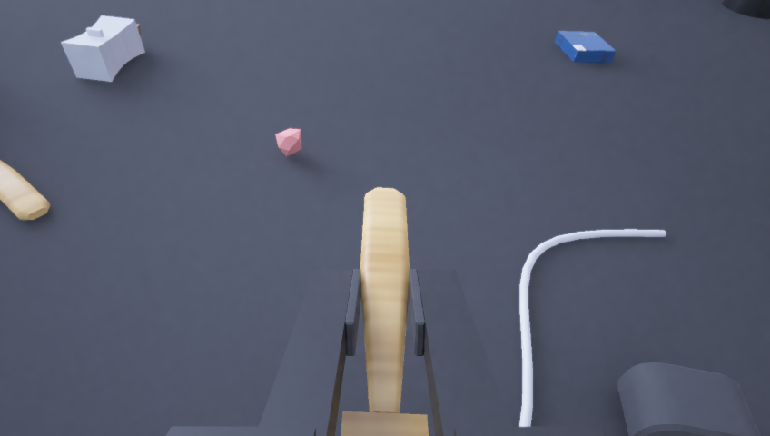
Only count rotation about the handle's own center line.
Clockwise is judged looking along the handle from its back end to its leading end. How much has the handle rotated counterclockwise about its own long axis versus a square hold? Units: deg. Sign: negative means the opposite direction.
-4
